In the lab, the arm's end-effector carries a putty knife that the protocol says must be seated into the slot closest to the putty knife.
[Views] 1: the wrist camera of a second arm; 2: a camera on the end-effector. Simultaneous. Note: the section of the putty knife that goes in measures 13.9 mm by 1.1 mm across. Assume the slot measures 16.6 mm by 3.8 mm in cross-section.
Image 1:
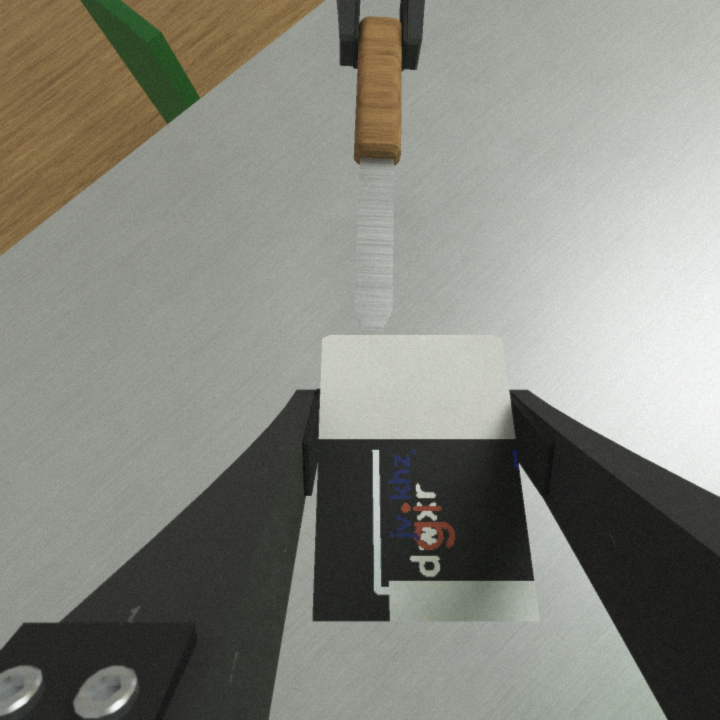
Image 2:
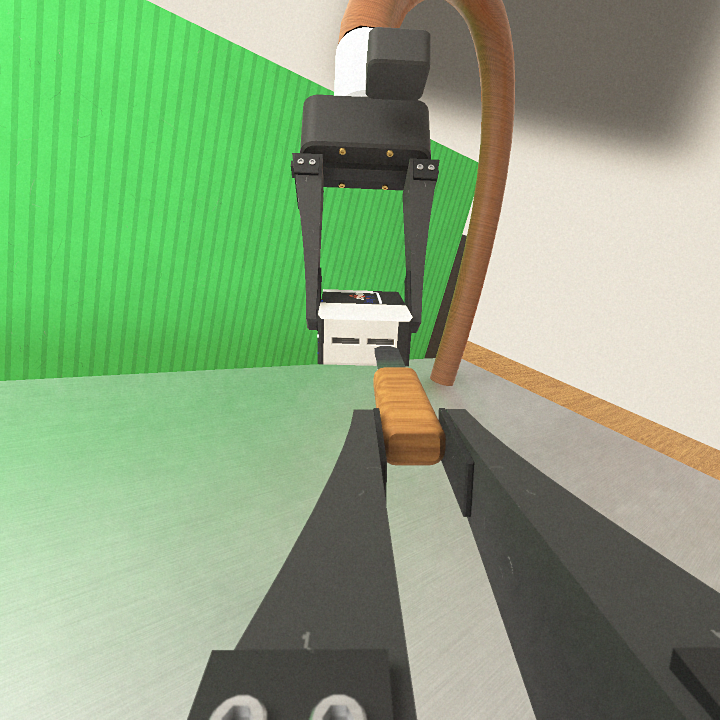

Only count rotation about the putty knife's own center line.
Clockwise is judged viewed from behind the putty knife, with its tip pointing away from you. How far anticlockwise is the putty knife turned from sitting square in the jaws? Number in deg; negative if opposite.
0.0
